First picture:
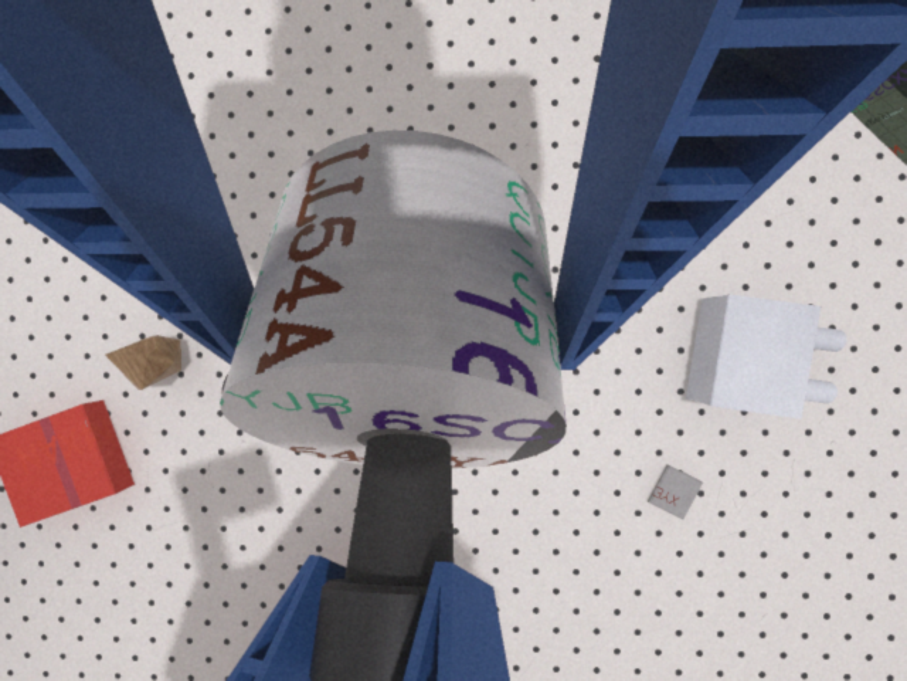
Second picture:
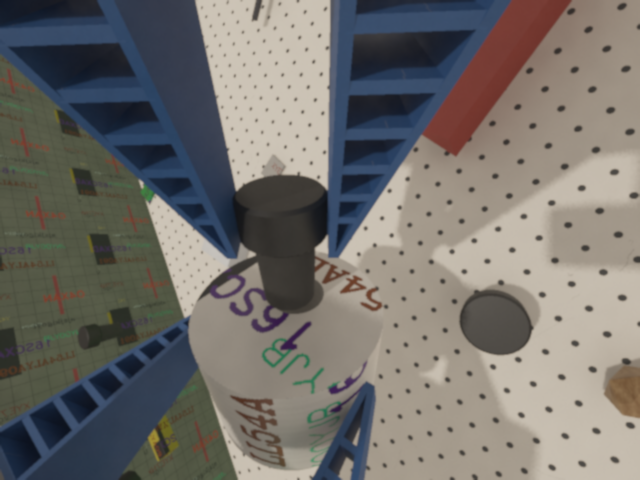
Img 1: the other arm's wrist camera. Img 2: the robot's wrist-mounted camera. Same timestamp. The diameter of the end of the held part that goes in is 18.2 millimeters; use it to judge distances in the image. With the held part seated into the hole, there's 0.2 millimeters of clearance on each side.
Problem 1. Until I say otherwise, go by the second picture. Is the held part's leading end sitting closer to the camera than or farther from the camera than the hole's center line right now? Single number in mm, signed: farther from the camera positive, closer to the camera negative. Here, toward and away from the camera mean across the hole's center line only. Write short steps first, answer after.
The second picture: tip at (289, 292), hole at (296, 293)
The first picture: tip at (409, 445), hole at (403, 442)
Let g be the gap along the axis, d the offset away from the second picture's camera, and s the offset to the right in the second picture
s ≈ -2.2 mm
In the second picture it looks 0.4 mm out along the axis: 0.72 g + 0.7 d + 0.01 s = 0.4
In the first picture it looks 0.5 mm out along the axis: 0.97 g + 0.17 d + 0.19 s = 0.5
Solving: g = 1.0 mm, d = -0.5 mm
Final answer: -0.5
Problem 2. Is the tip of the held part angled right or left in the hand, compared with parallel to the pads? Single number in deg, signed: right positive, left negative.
0
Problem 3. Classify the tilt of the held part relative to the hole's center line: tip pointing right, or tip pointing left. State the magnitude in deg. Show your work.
Tip at (289, 292)
30 mm back along its center line: (282, 213)
If it were straight, that would be at (282, 214)
The difference has a component of 0.2 px right
At about 3.6 px/mm, that's 0.2 / 3.6 = 0.1 mm
Its tail end leans asin(0.1 / 30) = 0° that way
Final answer: 0°
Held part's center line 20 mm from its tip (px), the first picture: (401, 560)
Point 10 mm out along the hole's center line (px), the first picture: (398, 494)
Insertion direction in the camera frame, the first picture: [0.05, -0.88, 0.47]
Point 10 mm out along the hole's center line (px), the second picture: (294, 270)
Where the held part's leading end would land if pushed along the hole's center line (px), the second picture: (290, 294)
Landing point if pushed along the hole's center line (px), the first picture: (409, 440)
